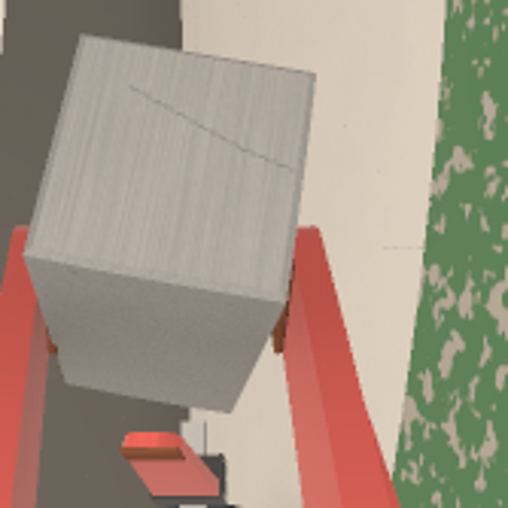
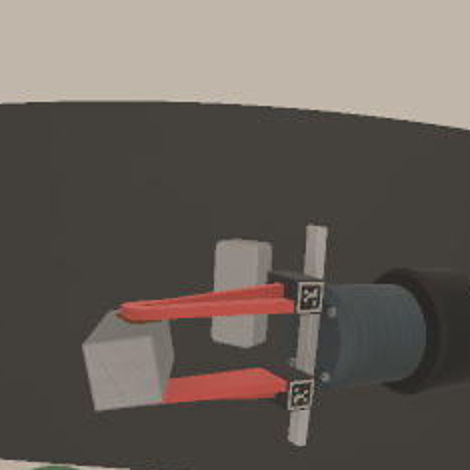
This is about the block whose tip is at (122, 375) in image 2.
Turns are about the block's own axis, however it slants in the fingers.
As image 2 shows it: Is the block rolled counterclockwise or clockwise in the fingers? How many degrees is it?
counterclockwise, 11 degrees
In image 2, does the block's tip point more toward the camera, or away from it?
toward
